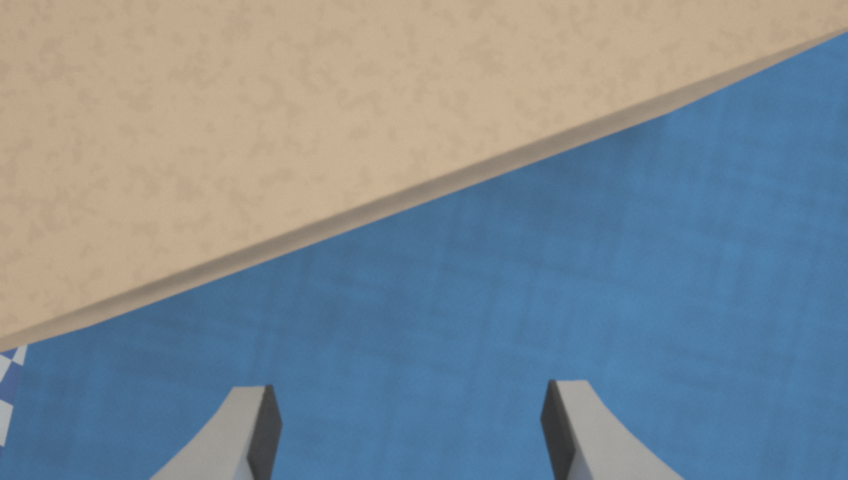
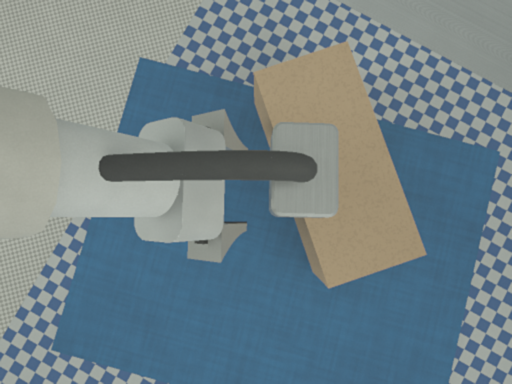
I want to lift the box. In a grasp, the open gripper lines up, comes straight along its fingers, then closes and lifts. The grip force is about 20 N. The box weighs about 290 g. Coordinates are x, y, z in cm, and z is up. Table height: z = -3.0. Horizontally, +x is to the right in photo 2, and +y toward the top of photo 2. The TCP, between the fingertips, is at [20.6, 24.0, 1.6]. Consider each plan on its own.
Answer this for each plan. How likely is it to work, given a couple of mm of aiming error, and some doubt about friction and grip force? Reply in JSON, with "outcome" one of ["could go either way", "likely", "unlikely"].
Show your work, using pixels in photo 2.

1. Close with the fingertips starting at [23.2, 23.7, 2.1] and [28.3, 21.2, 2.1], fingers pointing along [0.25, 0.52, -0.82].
Open fingertips: [270, 192] and [329, 220]
Their height above the table: 5.1 cm
Way in: a finger hits the box at [324, 248].
Answer: {"outcome": "unlikely"}

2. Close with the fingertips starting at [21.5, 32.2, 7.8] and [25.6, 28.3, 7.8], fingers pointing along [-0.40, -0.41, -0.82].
Open fingertips: [250, 70] and [307, 123]
Their height above the table: 10.8 cm
Way in: clear.
Between the pads: nothing. They close 3.5 cm short of it.
Answer: {"outcome": "unlikely"}
